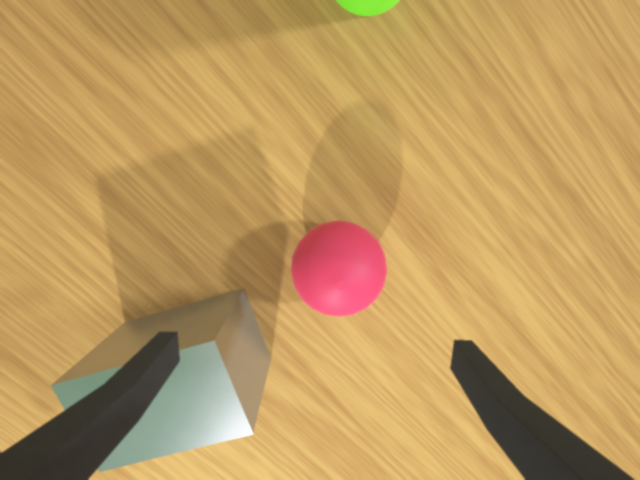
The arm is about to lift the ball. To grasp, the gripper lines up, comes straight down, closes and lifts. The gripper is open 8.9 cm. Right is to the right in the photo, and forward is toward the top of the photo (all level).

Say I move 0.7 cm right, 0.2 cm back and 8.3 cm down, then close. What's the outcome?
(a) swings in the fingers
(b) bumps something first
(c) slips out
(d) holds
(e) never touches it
d

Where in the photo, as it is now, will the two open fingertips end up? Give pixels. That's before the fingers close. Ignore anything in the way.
[250, 269] and [409, 273]
